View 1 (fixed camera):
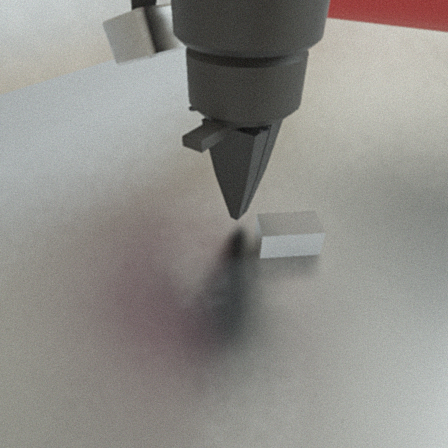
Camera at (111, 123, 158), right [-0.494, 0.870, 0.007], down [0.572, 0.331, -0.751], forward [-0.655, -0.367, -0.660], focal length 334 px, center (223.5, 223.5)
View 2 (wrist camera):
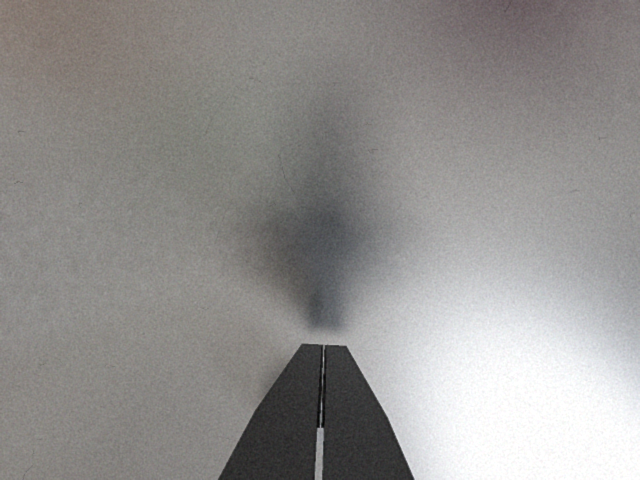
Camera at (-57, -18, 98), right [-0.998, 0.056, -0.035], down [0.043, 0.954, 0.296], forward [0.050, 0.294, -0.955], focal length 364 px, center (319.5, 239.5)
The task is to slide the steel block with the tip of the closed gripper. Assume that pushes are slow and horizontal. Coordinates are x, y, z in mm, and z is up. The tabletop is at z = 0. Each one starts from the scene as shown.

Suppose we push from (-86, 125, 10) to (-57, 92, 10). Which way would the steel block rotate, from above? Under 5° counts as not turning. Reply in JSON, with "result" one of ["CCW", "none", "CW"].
{"result": "none"}

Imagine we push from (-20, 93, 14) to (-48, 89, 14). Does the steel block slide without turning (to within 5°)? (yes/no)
no

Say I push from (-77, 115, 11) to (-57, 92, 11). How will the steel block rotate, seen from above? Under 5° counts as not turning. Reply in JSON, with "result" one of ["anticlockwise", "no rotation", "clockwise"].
{"result": "no rotation"}

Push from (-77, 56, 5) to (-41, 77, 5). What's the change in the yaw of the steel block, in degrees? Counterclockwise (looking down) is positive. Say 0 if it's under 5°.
50

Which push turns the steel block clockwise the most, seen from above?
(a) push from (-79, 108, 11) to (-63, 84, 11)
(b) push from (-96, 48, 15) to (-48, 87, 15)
(b)

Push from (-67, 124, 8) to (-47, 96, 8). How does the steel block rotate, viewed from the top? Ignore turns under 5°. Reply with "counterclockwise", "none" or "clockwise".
clockwise

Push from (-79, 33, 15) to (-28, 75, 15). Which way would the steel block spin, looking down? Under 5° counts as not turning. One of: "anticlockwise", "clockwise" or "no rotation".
anticlockwise

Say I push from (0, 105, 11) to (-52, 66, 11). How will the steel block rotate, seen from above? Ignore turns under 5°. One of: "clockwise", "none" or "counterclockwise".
clockwise

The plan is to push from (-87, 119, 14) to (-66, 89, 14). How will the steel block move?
It slides, and turns counterclockwise by about 10° (seen from above).

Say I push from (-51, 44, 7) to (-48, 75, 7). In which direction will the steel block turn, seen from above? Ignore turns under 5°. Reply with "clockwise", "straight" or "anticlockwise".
anticlockwise
